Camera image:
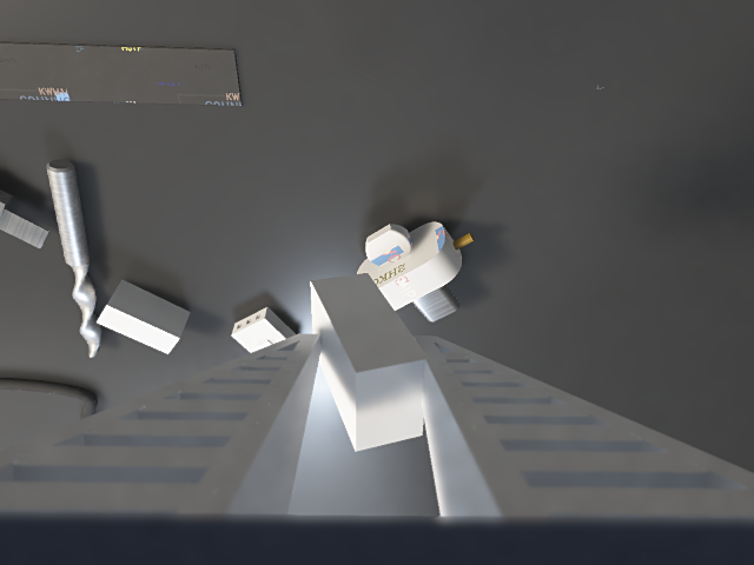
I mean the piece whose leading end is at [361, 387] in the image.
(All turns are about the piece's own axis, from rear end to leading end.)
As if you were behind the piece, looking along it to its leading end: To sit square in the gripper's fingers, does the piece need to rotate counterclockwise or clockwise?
Clockwise
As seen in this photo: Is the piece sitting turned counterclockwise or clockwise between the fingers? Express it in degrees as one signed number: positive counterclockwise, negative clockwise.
19
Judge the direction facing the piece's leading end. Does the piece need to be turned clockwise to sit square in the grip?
No
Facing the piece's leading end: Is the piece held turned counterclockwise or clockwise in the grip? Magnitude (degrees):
19° clockwise
